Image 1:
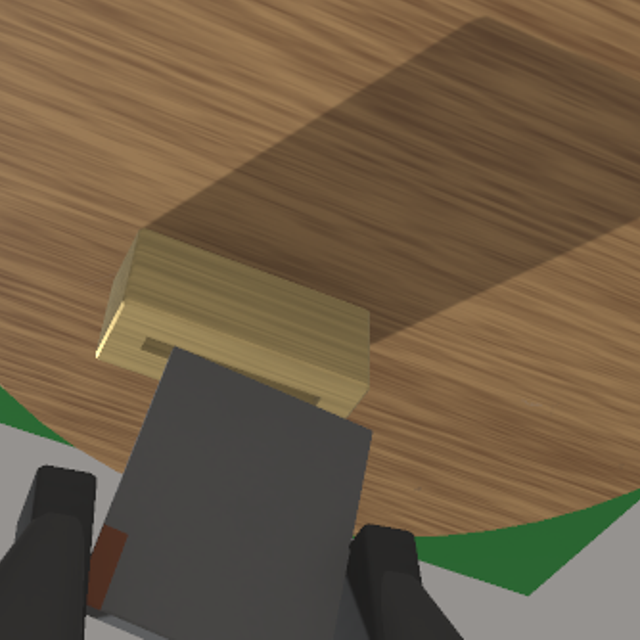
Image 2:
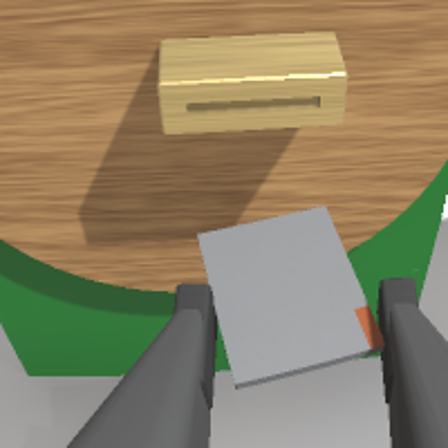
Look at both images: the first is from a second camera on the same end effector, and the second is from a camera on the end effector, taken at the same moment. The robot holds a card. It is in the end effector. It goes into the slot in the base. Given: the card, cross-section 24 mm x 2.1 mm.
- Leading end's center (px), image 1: (271, 392)
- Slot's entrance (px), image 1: (231, 373)
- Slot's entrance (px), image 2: (253, 105)
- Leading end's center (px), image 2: (262, 223)
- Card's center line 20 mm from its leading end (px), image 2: (291, 308)
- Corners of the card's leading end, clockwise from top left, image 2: (197, 233), (325, 204), (325, 212), (198, 241)
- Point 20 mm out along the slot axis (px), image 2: (263, 184)
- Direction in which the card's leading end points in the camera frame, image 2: [-0.27, -0.57, 0.78]
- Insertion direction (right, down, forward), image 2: [-0.13, -0.62, 0.78]
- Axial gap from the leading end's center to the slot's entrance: 14.9 mm
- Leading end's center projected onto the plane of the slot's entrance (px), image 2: (255, 166)
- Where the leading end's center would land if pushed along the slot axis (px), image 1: (279, 297)
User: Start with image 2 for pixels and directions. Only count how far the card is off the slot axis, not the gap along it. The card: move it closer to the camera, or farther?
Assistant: Closer
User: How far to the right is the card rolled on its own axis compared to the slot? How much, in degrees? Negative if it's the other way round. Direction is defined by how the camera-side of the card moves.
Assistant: -4
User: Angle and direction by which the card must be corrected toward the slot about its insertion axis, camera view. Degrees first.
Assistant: 4° clockwise
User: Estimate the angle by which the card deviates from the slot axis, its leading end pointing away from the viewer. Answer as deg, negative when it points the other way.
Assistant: 2
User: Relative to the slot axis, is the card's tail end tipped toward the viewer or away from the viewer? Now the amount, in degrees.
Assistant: 2° toward
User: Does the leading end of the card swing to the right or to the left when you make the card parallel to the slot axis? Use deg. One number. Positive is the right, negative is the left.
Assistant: 9
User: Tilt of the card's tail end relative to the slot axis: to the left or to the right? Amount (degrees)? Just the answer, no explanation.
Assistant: 9° right
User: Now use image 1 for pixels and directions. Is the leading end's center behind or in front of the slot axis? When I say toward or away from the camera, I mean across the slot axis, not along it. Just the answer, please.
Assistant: In front
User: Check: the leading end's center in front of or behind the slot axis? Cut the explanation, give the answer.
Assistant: In front
